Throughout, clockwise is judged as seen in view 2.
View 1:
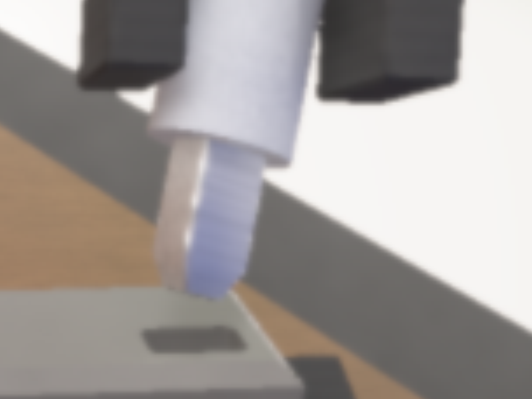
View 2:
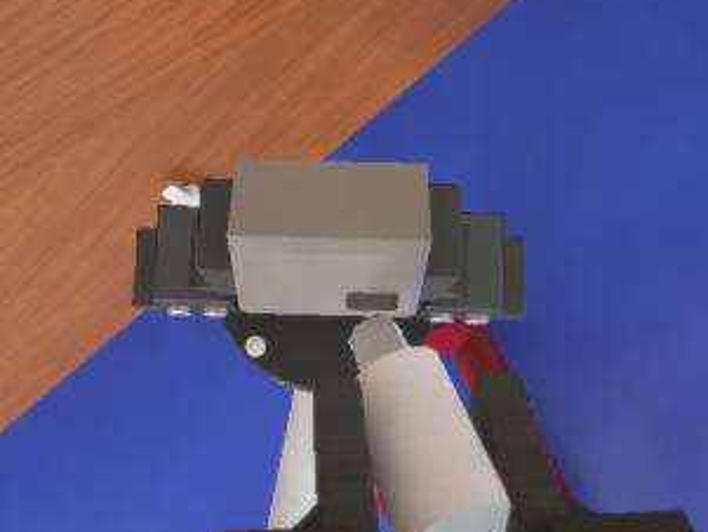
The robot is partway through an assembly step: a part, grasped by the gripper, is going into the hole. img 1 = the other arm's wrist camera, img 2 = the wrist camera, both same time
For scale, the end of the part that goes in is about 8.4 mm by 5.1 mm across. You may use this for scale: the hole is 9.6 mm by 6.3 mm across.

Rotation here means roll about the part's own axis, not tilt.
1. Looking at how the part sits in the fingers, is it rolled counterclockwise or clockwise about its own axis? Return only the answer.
Counterclockwise
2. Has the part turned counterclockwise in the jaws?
Yes
